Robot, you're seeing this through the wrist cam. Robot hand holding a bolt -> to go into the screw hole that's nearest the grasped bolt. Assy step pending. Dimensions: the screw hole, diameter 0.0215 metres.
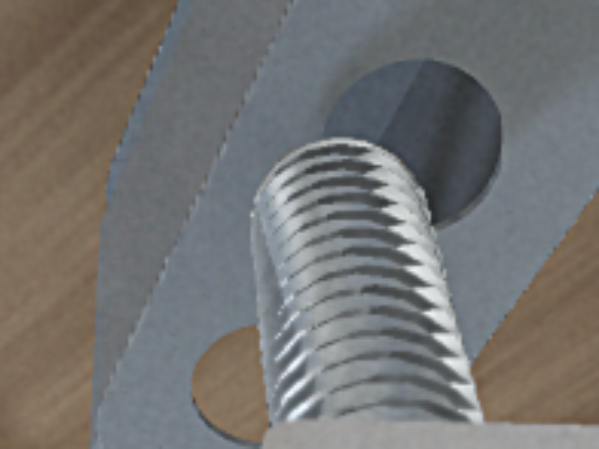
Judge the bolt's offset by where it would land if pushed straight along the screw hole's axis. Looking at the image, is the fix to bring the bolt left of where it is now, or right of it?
The fix is to bring it right.

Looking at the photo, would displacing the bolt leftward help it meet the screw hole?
No

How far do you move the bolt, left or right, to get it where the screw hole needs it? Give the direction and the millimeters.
10 mm right

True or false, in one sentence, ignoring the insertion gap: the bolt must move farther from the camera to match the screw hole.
False, it must not move farther from the camera.

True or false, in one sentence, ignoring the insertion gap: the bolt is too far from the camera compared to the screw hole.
True, it is too far from the camera.

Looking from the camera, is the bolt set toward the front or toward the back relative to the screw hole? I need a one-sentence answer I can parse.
It is set toward the back.
